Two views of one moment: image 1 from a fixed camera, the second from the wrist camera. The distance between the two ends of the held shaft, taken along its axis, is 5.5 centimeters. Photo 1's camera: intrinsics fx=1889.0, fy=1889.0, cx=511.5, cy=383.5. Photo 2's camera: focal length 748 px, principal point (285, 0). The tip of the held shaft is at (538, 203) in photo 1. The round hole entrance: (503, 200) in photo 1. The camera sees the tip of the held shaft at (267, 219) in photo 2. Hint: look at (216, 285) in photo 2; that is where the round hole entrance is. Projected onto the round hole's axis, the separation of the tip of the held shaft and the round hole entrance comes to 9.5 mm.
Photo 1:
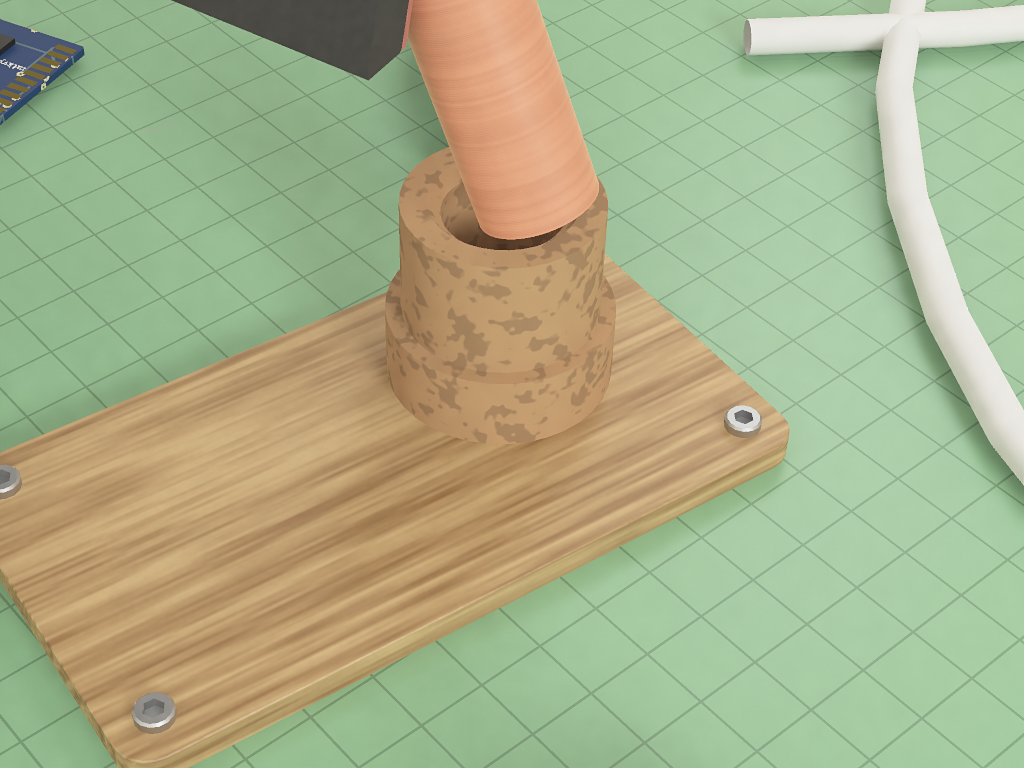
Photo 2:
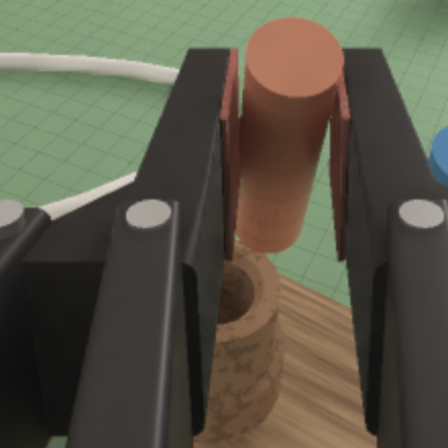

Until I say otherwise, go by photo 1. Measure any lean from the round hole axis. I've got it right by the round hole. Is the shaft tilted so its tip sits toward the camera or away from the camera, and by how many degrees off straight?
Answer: Tip toward the camera, 8°
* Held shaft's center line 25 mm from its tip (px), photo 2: (277, 158)

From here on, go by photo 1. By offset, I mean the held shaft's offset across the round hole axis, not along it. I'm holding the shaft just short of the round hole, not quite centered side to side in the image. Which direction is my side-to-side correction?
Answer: Leftward.

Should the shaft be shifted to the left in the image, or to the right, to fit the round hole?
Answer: It should be shifted to the left.
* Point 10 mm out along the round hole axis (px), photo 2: (218, 248)
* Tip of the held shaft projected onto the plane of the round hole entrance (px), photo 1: (535, 267)
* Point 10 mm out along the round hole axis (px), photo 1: (505, 133)

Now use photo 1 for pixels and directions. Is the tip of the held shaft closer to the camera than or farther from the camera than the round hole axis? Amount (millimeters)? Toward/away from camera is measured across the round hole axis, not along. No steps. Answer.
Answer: 12 mm closer

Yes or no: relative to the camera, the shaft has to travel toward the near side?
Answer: No

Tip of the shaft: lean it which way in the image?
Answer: Left
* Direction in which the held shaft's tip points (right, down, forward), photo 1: [0.31, 0.78, 0.54]
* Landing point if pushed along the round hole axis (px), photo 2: (264, 253)
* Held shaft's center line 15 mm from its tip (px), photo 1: (496, 87)

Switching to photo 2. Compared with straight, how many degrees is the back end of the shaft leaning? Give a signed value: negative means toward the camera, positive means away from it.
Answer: -21°

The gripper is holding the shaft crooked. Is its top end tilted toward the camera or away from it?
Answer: toward

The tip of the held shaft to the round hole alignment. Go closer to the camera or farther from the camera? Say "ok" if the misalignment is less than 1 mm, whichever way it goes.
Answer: Closer
